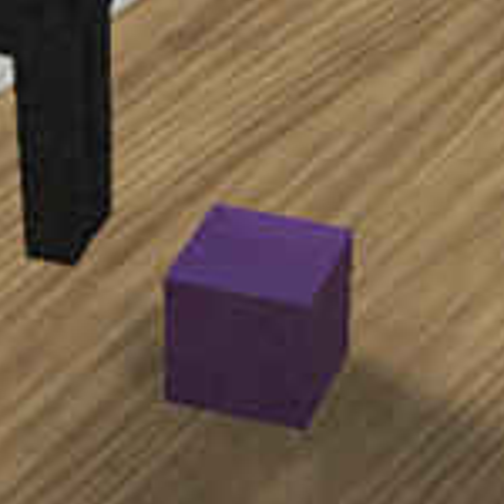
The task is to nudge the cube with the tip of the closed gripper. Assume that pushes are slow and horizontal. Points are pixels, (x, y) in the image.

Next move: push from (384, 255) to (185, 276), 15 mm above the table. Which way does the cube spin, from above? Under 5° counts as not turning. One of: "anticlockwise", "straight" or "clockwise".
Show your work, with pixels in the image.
In the image, it goes mostly left.
The center of mass is at (259, 315).
The push's line passes above the center of mass.
Pushing left, above the center of mass, turns it counterclockwise.
Answer: anticlockwise
